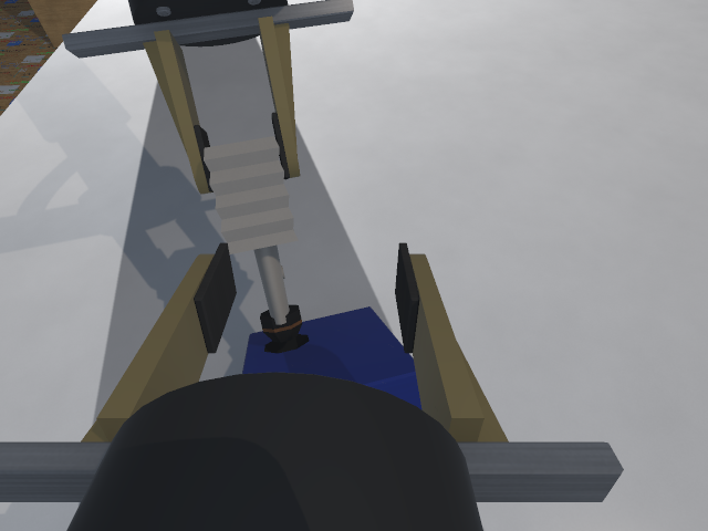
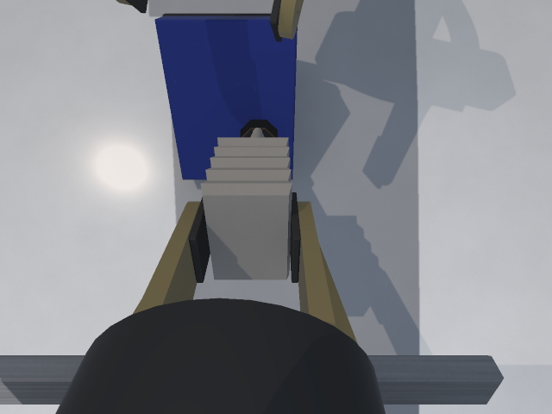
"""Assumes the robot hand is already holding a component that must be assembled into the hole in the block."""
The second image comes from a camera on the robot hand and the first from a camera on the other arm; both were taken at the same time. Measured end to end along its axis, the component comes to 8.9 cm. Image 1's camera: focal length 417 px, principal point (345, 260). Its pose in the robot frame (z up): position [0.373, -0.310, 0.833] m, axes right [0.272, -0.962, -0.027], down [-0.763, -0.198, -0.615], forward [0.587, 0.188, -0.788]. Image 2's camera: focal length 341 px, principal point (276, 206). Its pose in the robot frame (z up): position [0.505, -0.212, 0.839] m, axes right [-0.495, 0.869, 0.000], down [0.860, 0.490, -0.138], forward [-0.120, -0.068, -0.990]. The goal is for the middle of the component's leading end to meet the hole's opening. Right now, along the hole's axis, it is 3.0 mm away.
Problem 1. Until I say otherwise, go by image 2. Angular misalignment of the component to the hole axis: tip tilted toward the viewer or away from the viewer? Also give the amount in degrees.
0°

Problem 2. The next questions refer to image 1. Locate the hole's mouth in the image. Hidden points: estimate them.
(286, 343)

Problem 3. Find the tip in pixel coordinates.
(285, 337)

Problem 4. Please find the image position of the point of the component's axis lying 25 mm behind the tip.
(274, 287)

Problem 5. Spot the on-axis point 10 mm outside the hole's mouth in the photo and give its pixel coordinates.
(282, 323)

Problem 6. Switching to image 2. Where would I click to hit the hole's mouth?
(259, 137)

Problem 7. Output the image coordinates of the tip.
(258, 139)

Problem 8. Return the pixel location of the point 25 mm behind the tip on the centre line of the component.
(256, 159)

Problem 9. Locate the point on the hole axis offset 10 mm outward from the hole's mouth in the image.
(258, 144)

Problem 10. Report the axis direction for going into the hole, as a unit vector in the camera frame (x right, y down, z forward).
[0.00, -0.56, 0.83]

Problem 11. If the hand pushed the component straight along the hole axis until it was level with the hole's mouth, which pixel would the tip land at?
(259, 137)

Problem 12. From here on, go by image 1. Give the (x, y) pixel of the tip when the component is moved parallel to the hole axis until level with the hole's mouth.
(286, 343)
